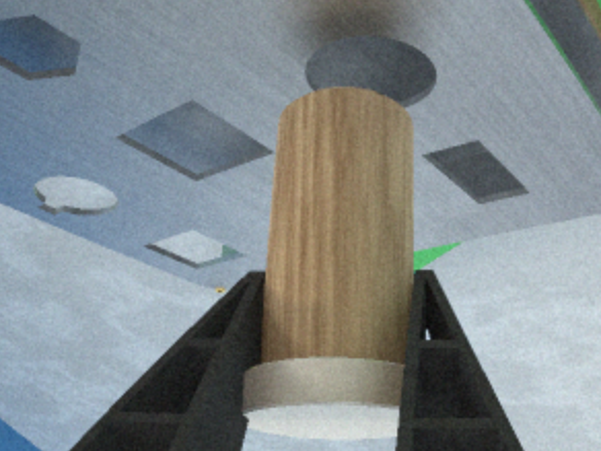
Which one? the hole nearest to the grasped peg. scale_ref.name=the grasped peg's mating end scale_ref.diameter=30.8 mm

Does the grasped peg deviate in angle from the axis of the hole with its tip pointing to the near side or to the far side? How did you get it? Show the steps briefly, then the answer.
If it were straight, the grasped peg would be seen about 58° from end-on
It's seen about 56° from end-on
Its tail end leans 58 - 56 = 2° to the near side, so its tip points to the far side
So: Far side
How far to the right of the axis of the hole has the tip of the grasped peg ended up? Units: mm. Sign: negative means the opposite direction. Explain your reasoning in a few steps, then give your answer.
Tip at (346, 120), hole at (370, 76)
Gap along the axis ≈ 11.3 mm
Pushed straight in, it lands at (349, 80)
Its miss has a component of 21.0 px left
Scale that way ≈ 4.25 px/mm
Offset = 21.0 / 4.25 = 4.9 mm
So: -4.9
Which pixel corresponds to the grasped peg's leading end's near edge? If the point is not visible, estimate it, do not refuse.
(347, 86)
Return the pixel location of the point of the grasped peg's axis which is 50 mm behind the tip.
(338, 329)
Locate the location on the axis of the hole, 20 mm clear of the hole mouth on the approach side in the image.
(366, 149)
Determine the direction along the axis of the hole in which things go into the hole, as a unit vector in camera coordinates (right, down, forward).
[0.00, -0.96, 0.29]
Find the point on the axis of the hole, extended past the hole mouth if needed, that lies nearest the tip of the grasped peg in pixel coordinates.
(368, 116)
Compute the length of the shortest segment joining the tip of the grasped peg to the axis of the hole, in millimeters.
5.4 mm
